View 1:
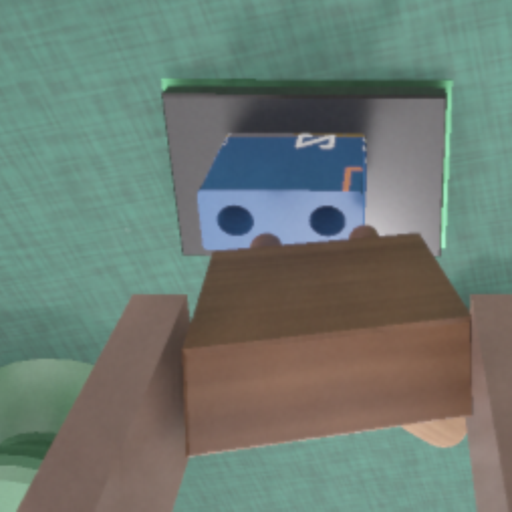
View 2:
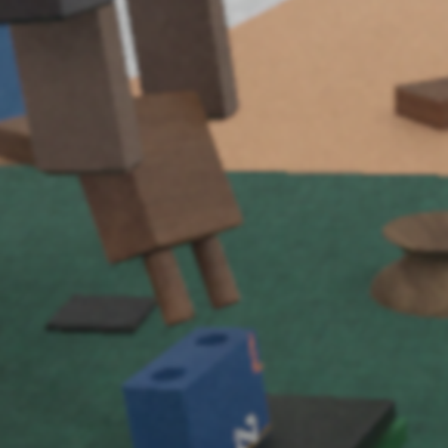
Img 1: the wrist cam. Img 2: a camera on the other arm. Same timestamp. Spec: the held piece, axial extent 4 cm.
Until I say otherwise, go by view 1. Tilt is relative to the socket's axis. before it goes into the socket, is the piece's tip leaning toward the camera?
no
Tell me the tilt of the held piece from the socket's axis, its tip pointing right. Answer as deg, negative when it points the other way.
-5.5
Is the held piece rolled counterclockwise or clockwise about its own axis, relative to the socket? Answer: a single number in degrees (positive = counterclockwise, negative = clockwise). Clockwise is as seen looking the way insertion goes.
0.2
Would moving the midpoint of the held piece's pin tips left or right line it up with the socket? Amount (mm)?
Left, 6.4 mm
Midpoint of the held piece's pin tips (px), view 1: (315,243)
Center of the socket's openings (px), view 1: (281,221)
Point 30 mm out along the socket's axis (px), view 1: (241,369)
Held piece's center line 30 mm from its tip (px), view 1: (328,337)
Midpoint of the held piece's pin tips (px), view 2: (204,314)
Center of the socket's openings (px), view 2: (190,356)
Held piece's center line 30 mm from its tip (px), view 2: (147,155)
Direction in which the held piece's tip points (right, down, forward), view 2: [0.33, 0.94, 0.06]
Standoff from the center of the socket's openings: 5.5 mm
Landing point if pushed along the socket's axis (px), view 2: (209,343)
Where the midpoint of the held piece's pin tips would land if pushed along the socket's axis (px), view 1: (318,222)
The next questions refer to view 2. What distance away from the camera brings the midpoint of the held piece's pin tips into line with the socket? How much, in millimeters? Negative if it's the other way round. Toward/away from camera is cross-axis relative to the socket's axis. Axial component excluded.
-5.4
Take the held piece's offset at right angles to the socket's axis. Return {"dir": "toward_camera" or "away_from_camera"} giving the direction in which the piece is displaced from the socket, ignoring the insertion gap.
{"dir": "away_from_camera"}
